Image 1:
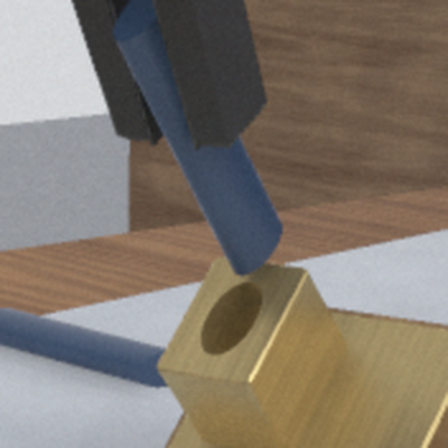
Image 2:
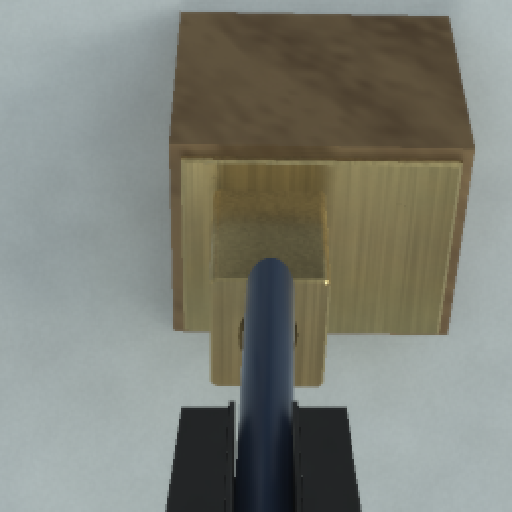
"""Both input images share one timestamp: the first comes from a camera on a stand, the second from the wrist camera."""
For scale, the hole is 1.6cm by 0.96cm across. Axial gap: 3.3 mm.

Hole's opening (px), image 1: [231, 318]
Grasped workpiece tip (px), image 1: [257, 246]
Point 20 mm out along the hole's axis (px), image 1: [188, 244]
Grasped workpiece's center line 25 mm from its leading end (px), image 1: [205, 142]
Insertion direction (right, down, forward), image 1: [0.45, 0.64, 0.62]
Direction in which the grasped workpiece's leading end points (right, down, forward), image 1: [0.43, 0.70, 0.57]
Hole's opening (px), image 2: [268, 335]
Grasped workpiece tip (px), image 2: [270, 292]
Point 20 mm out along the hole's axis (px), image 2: [268, 437]
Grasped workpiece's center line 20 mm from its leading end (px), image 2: [267, 388]
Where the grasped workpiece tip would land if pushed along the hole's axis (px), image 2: [270, 277]
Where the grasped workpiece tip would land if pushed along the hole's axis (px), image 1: [263, 258]

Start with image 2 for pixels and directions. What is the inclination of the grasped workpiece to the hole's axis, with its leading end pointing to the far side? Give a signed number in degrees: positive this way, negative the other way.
+4

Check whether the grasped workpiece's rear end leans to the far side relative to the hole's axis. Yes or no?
No

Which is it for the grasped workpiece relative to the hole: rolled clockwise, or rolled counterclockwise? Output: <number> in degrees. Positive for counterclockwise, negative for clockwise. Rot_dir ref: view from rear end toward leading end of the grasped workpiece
+1

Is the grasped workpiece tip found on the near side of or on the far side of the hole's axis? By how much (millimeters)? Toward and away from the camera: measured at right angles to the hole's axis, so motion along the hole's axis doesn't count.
13 mm to the near side

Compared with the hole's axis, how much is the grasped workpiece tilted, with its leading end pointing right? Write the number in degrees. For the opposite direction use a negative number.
+1

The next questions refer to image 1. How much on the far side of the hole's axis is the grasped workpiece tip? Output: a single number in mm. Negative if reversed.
+9

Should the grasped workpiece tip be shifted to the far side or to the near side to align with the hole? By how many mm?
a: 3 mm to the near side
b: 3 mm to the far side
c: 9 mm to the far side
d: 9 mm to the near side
d
